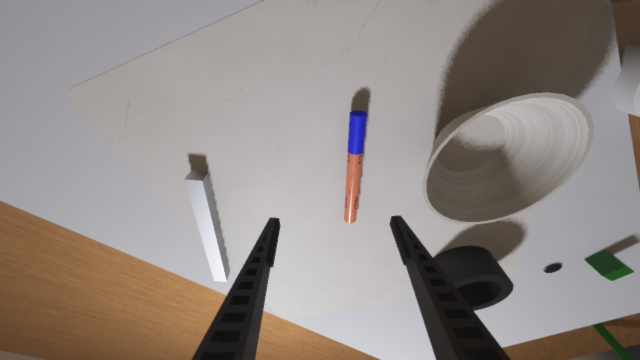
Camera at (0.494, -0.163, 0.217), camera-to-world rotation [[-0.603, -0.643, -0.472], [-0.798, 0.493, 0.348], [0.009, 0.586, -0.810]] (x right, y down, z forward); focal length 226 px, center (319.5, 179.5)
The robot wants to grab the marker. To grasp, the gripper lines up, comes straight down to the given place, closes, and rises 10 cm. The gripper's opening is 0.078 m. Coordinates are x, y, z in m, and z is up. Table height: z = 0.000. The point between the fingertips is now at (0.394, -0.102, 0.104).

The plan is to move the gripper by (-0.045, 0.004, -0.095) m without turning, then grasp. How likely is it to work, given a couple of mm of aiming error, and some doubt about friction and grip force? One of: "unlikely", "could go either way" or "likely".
could go either way
